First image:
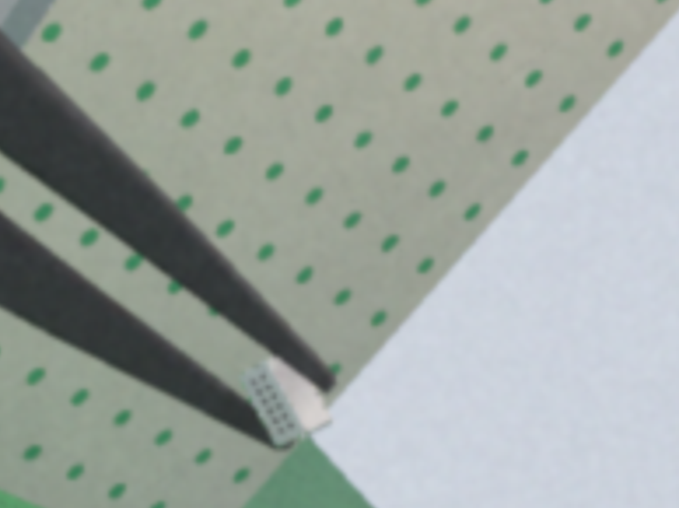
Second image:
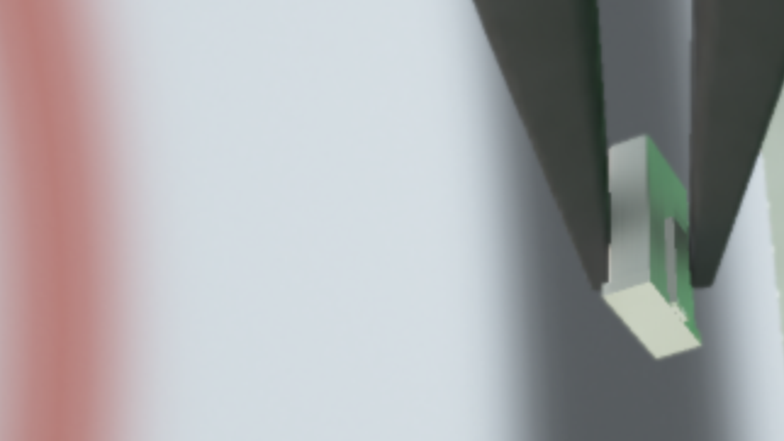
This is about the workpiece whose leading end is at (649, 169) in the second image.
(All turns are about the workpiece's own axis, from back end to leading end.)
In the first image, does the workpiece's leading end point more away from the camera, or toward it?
toward

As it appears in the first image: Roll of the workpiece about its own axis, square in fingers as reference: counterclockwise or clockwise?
clockwise

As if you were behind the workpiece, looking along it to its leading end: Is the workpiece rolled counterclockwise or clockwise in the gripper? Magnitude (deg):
24.8° counterclockwise
